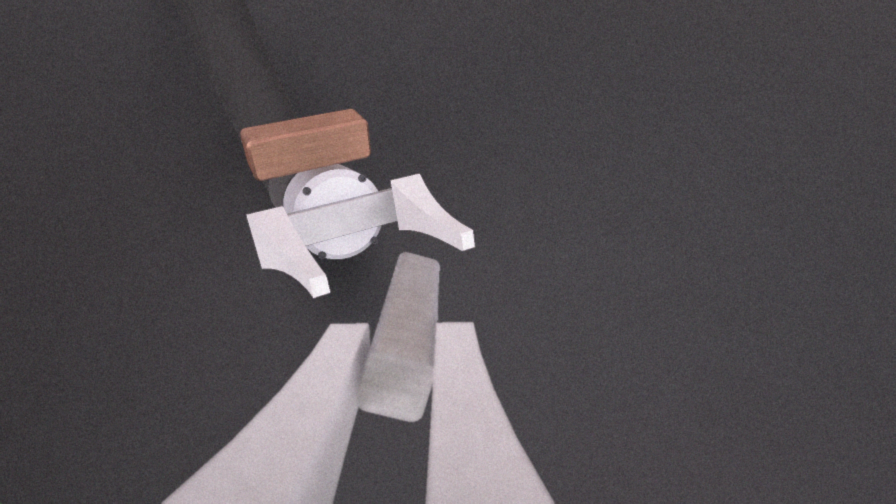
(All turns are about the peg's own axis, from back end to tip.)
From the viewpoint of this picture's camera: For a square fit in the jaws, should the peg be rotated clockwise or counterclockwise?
Counterclockwise
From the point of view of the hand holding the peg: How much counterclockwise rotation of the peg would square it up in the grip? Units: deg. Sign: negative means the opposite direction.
16
